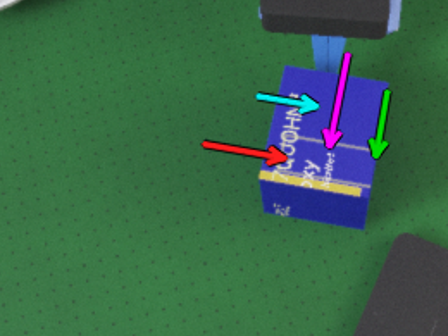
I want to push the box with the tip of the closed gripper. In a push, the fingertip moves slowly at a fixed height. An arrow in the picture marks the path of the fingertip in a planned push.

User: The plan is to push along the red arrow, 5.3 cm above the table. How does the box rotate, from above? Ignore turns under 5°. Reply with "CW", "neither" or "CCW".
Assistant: CCW
